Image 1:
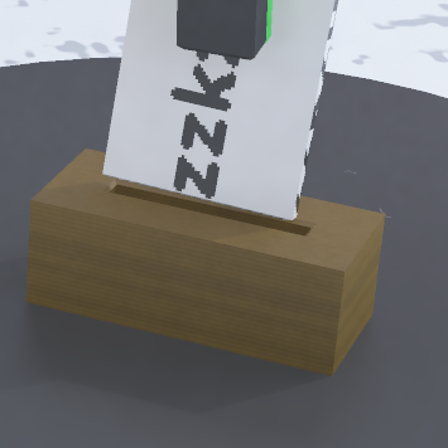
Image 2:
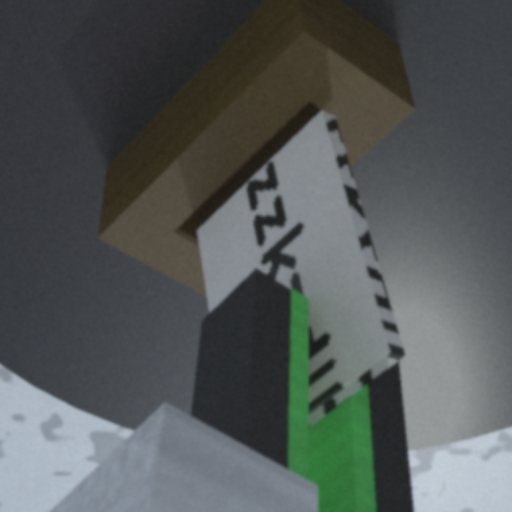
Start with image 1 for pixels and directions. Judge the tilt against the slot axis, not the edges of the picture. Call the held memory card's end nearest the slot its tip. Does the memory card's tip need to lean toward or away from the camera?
It needs to lean away from the camera.
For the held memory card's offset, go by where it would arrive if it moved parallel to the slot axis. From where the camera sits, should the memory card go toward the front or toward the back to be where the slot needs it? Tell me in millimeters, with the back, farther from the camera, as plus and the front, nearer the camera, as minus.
-1 mm
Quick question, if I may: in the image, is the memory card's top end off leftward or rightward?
It is off 5° rightward.
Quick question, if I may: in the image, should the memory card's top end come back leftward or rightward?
It should come back 5° leftward.
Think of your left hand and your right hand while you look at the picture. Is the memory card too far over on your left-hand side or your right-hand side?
It's too far over on the left-hand side.
